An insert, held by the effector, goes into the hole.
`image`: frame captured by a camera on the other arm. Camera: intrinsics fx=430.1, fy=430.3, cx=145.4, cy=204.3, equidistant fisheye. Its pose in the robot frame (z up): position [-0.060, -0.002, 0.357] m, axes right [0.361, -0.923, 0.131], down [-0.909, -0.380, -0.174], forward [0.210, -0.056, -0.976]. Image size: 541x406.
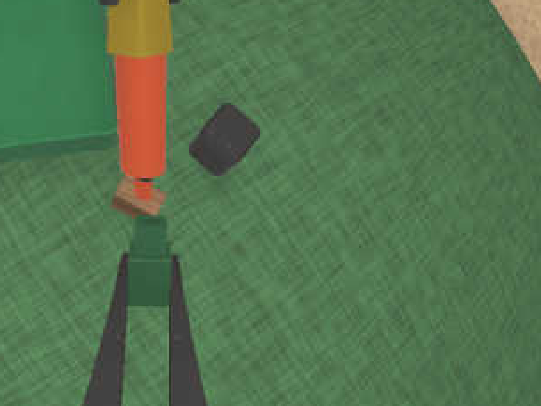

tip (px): [143, 197]
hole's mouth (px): [151, 221]
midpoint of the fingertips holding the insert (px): [140, 3]
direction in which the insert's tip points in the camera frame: [0.02, 0.86, 0.51]
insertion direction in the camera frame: [-0.02, 0.85, 0.52]
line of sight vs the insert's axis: 60°
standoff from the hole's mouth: 6.3 mm
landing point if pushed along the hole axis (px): [143, 221]
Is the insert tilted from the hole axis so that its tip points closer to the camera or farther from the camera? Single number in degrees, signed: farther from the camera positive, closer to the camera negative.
-1
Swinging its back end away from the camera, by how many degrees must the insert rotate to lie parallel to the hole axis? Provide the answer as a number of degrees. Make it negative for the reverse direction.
-1
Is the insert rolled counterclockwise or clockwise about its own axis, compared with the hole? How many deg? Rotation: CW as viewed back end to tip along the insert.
Unclear from this view: probably between 57° clockwise and 16° clockwise. A closer look or another angle would help.
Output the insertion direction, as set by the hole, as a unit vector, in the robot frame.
[-0.67, -0.34, -0.66]
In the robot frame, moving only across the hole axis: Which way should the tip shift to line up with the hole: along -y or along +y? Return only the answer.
-y
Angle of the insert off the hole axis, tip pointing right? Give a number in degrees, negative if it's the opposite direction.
2
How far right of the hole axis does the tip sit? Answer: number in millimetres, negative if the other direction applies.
-1.8
